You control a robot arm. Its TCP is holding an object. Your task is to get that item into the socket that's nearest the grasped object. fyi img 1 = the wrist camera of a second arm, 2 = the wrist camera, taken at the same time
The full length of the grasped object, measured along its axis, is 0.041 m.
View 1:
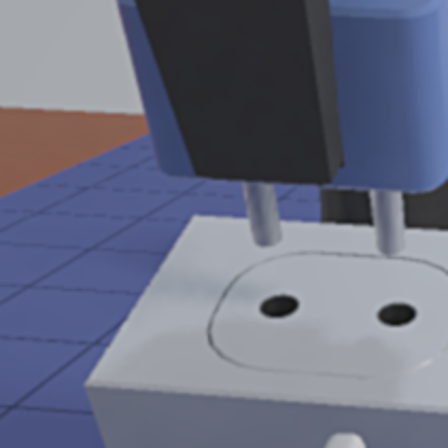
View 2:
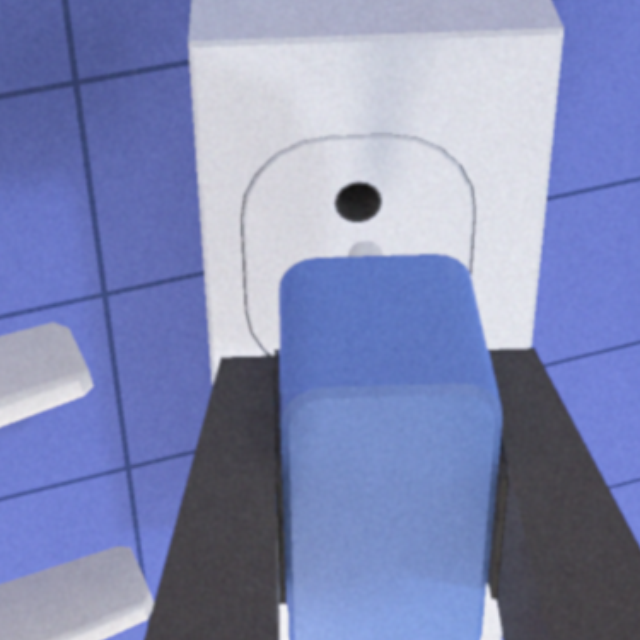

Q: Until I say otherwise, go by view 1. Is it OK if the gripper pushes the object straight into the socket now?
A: Yes. It's lined up and straight, so guide it straight in.
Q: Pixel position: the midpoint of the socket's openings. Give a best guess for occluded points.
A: (338, 310)
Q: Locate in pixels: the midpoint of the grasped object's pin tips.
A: (329, 245)
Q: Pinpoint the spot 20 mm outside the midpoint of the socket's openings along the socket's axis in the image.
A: (322, 201)
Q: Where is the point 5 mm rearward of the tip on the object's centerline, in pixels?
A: (325, 217)
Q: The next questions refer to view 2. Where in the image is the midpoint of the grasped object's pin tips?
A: (364, 315)
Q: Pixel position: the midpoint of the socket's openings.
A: (357, 262)
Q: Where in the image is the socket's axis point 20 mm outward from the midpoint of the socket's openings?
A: (368, 349)
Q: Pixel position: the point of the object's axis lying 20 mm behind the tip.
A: (374, 412)
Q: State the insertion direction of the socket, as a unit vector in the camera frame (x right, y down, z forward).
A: [-0.01, -0.60, 0.80]
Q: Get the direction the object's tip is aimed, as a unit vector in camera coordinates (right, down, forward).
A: [0.00, -0.60, 0.80]
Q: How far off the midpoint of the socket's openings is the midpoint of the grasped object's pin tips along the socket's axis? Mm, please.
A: 12 mm
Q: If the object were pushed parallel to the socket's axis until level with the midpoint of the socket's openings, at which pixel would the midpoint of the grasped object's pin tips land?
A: (358, 263)
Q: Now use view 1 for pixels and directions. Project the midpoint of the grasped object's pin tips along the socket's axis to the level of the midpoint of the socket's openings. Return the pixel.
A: (338, 310)
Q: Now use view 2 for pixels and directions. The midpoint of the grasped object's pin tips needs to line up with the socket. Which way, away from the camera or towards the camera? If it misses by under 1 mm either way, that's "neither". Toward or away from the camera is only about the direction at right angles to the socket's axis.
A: neither
